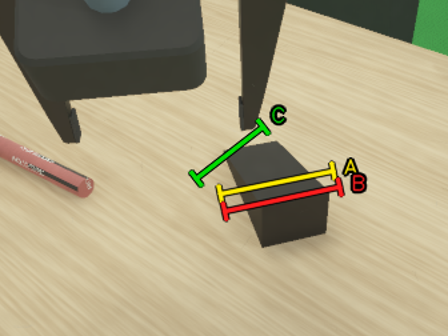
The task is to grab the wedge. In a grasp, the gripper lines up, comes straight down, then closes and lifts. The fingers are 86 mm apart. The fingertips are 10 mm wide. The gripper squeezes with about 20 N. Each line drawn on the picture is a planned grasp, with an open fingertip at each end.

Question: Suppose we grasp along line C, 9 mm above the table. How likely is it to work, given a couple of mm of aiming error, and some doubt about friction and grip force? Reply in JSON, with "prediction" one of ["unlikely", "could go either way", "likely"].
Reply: {"prediction": "unlikely"}
